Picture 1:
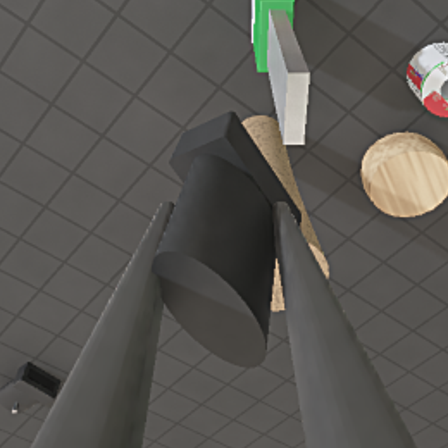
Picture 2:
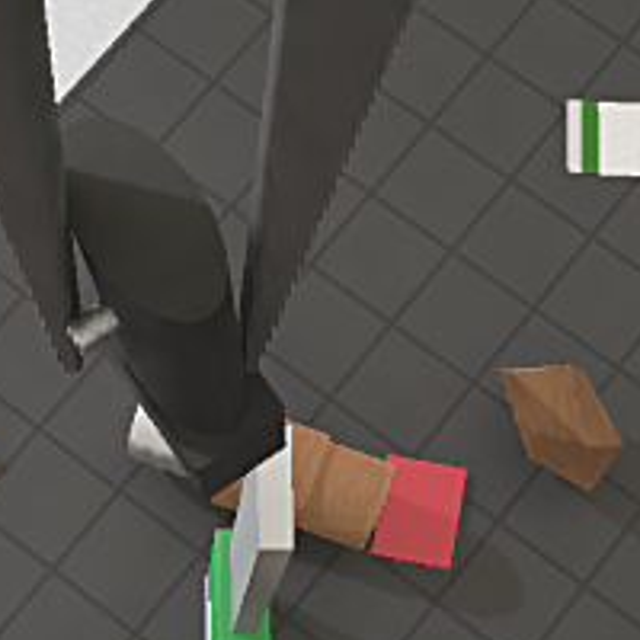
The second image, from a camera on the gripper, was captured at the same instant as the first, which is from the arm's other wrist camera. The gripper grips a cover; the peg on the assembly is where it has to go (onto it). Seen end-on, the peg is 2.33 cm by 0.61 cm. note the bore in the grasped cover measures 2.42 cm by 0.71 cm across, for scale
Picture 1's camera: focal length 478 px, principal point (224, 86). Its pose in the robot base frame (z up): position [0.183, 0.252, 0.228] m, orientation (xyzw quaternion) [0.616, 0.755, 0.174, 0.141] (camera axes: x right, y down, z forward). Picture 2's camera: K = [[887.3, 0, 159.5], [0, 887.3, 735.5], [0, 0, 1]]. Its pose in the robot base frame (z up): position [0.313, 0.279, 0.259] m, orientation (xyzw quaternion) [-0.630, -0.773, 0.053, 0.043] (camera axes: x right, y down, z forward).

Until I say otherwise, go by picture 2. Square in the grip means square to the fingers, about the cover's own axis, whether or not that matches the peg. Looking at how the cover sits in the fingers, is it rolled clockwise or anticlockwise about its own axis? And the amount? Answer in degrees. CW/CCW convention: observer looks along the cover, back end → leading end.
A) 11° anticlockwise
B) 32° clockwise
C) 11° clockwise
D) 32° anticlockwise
D
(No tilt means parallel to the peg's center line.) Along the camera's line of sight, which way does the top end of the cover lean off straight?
Toward the camera
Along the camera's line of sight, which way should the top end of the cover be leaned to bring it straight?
Away from the camera
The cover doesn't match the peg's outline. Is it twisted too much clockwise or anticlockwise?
anticlockwise
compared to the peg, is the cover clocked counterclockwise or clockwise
counterclockwise
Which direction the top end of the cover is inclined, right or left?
It is inclined to the left.
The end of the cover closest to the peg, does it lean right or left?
It leans right.
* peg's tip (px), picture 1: (296, 110)
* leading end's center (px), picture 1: (242, 174)
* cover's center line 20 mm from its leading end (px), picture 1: (227, 238)
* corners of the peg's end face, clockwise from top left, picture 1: (287, 73), (309, 73), (303, 144), (283, 144)
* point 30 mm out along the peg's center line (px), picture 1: (313, 172)
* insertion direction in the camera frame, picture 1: [0.00, -0.44, 0.90]
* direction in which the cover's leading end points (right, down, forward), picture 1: [0.18, -0.44, 0.88]
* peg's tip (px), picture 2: (274, 486)
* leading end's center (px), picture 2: (189, 390)
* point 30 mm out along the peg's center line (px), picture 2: (301, 400)
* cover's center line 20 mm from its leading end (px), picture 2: (166, 309)
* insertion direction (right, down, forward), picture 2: [0.00, 0.14, 0.99]
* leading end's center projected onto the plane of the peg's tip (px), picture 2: (183, 482)
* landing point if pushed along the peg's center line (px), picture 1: (238, 108)
